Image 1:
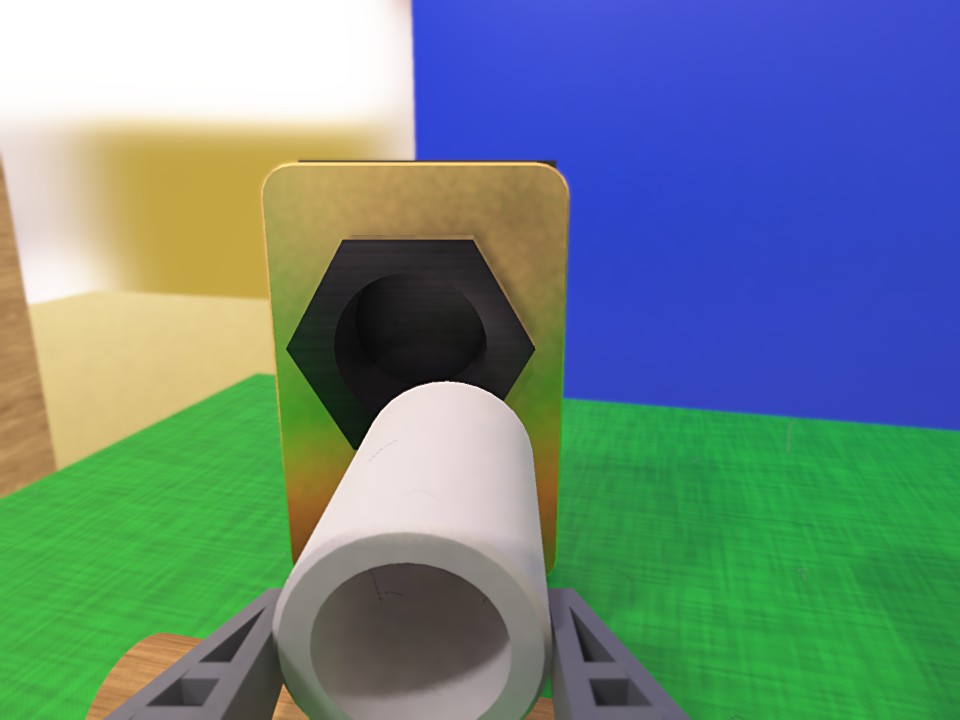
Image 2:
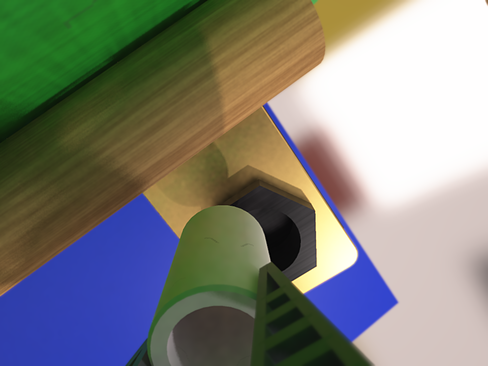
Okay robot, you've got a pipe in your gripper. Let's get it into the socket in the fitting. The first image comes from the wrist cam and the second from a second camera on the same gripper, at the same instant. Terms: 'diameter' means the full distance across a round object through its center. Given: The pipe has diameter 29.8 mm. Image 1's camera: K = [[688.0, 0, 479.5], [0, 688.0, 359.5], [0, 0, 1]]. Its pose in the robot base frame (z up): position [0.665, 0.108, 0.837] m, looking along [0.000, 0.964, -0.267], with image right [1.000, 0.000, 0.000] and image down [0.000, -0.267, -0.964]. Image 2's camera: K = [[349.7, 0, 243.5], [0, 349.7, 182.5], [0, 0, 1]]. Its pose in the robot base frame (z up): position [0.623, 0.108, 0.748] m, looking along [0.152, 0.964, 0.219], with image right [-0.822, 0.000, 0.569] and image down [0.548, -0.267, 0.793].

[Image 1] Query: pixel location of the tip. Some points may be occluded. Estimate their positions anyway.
(448, 463)
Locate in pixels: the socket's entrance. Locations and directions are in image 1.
(410, 349)
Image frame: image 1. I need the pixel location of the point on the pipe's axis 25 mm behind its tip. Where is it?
(434, 534)
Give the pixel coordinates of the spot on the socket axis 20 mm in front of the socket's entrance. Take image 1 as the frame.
(399, 379)
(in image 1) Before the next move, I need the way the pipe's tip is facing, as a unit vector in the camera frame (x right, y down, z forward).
[0.03, -0.25, 0.97]
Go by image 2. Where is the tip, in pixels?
(222, 245)
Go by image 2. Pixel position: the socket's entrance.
(264, 243)
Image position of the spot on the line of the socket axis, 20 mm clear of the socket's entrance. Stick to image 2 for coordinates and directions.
(267, 267)
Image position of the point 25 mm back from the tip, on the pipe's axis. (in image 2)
(221, 284)
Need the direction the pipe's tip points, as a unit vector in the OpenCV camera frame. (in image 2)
[-0.04, -0.26, 0.96]
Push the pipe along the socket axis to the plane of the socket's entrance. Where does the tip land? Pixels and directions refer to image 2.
(225, 224)
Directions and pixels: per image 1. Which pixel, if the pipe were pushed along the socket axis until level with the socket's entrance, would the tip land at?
(452, 423)
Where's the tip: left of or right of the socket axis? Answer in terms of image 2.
left
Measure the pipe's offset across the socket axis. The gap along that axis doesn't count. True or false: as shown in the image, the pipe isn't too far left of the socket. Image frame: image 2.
False
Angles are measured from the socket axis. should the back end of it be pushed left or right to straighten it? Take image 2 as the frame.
left
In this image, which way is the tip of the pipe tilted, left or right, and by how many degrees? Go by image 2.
Left, 2.2 degrees
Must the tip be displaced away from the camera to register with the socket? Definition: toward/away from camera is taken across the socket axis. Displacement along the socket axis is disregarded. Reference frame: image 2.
yes
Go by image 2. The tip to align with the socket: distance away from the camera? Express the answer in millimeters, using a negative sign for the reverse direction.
8
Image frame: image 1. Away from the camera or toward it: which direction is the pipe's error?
Away from the camera.
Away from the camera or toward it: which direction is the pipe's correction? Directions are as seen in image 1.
Toward the camera.
